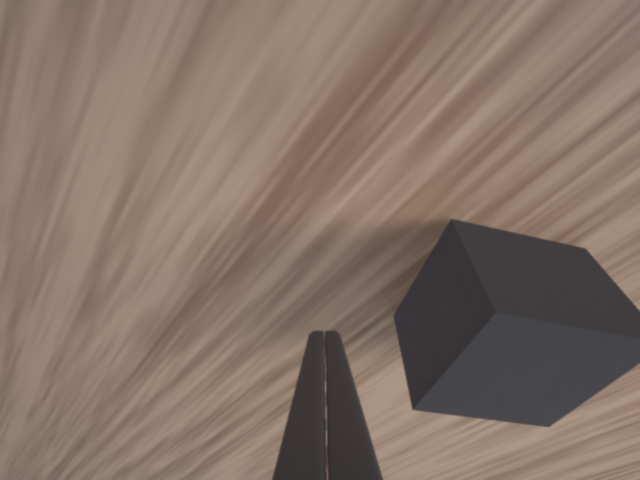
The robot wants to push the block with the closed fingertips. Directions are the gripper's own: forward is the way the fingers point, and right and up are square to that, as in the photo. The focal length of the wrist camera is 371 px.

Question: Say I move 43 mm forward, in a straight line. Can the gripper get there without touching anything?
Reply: No

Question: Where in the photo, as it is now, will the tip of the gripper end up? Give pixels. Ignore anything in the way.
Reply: [322, 245]
